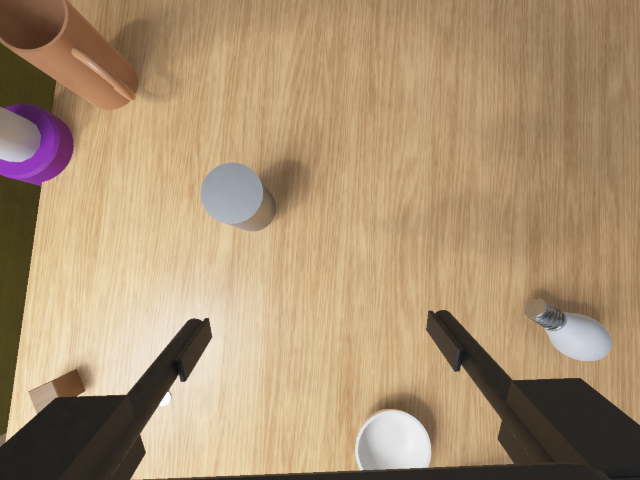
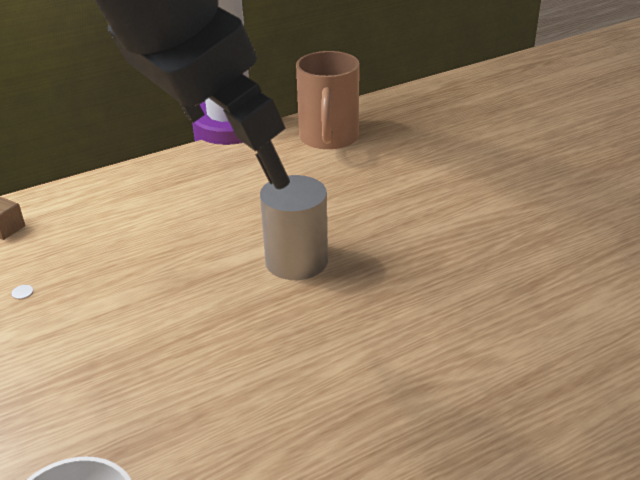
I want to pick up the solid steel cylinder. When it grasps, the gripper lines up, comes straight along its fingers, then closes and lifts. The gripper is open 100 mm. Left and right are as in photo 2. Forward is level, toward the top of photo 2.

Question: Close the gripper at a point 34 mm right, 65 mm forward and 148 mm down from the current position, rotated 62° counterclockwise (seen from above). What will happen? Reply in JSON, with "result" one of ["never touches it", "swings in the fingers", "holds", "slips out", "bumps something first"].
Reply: {"result": "never touches it"}
